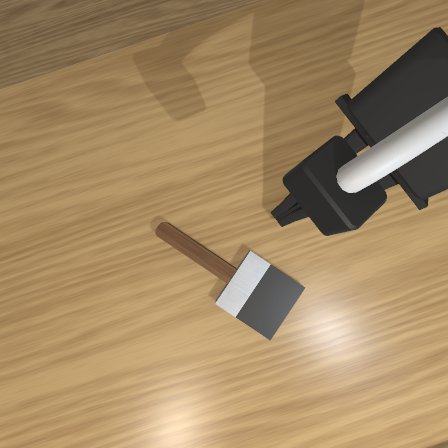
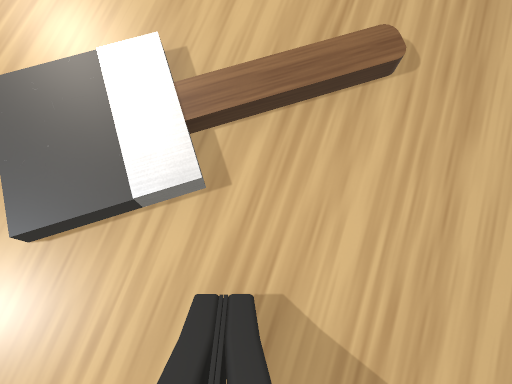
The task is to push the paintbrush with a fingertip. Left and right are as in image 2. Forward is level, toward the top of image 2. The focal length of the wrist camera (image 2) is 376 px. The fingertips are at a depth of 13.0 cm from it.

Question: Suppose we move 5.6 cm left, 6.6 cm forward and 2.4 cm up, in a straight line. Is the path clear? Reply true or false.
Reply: true

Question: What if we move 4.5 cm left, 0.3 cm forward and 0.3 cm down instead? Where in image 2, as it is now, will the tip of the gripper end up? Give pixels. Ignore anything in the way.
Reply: [98, 307]

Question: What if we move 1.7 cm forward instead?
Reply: [225, 265]
